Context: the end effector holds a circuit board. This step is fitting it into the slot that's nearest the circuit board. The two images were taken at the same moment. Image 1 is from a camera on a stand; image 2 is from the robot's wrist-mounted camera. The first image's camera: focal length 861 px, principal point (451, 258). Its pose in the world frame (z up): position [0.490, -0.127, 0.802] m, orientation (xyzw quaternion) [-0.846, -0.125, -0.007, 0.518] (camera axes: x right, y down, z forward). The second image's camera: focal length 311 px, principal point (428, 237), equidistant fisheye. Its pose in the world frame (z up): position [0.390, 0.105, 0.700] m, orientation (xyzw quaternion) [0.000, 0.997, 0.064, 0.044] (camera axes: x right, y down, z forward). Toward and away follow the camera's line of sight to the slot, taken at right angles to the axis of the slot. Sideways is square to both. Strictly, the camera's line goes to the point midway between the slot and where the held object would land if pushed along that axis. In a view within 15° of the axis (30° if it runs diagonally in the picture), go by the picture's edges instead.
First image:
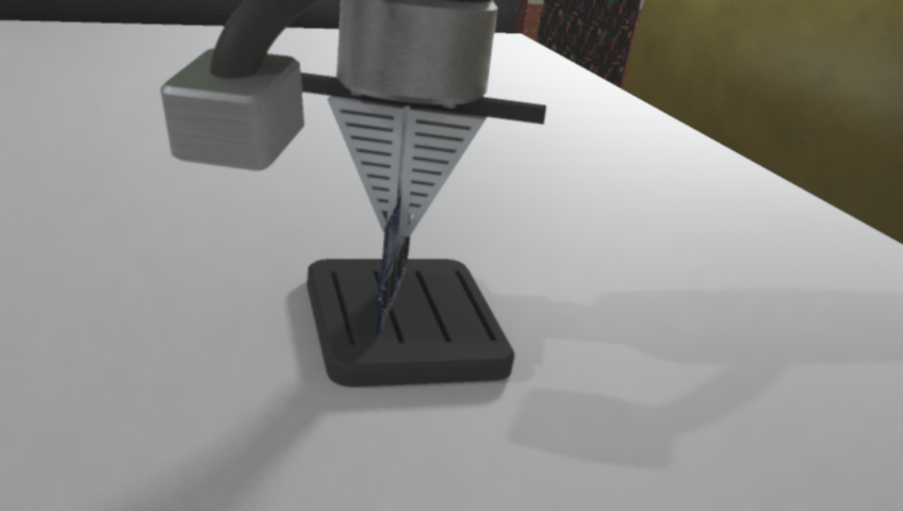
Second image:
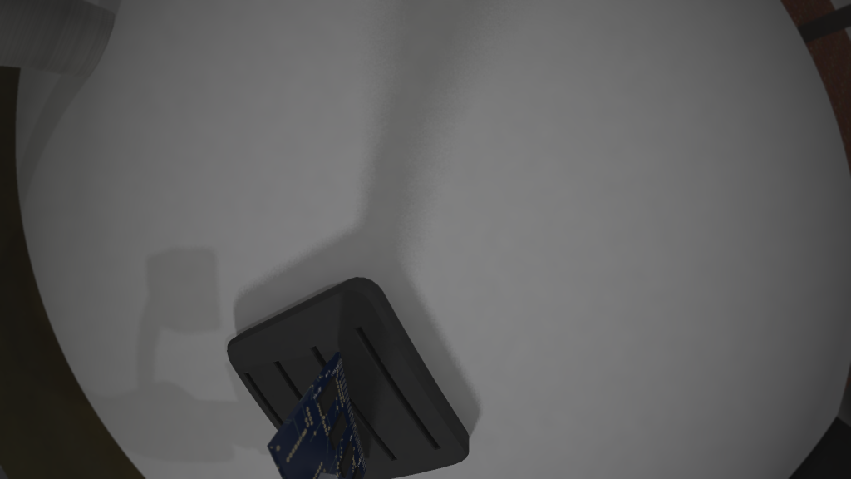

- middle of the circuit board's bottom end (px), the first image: (392, 299)
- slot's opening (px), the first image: (387, 304)
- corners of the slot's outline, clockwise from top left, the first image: (373, 271), (377, 271), (404, 342), (399, 342)
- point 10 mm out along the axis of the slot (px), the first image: (390, 284)
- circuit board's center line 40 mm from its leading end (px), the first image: (400, 214)
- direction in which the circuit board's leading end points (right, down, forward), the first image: [-0.11, 0.88, 0.47]
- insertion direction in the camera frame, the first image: [-0.14, 0.88, 0.46]
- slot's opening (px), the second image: (355, 410)
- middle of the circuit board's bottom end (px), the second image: (351, 417)
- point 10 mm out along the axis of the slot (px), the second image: (347, 427)
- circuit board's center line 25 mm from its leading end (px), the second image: (331, 464)
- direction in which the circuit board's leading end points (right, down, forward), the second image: [0.06, -0.12, 0.99]
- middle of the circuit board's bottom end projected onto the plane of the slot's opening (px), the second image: (353, 414)
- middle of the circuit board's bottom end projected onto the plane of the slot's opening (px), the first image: (391, 302)

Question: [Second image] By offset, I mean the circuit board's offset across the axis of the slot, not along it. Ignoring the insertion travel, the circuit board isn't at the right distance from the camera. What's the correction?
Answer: Bring it closer to the camera.

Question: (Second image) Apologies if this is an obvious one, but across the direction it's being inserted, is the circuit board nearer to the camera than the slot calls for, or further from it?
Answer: further

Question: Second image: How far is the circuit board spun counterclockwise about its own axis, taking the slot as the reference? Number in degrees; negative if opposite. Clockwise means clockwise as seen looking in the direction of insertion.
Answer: -23

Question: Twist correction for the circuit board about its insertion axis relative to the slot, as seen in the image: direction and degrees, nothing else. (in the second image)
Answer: counterclockwise 23°

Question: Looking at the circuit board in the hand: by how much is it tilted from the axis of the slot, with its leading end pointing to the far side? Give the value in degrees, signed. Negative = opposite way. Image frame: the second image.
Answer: +1
